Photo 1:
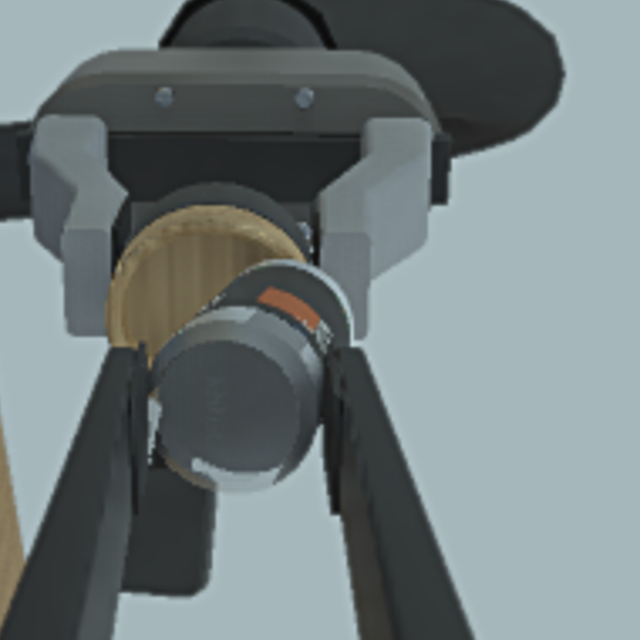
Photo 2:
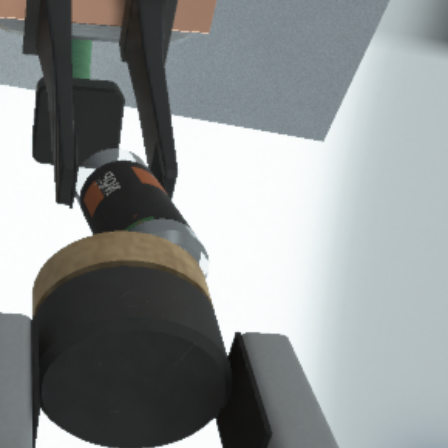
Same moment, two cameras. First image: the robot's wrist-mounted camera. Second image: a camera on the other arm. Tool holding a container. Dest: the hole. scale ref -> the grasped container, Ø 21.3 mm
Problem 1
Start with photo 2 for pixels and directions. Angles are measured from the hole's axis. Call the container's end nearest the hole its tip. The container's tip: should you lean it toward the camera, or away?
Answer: away
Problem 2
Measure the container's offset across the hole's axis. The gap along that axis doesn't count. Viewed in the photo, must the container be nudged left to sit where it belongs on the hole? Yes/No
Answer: Yes
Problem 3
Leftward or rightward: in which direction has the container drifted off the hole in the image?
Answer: Rightward
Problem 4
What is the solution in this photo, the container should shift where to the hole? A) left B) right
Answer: A
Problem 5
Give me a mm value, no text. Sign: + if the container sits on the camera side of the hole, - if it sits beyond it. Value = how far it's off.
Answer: -8
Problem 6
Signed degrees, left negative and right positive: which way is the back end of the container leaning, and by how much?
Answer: -11°
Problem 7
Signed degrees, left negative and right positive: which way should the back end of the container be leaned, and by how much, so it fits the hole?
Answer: +11°
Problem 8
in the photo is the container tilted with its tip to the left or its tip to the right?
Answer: right
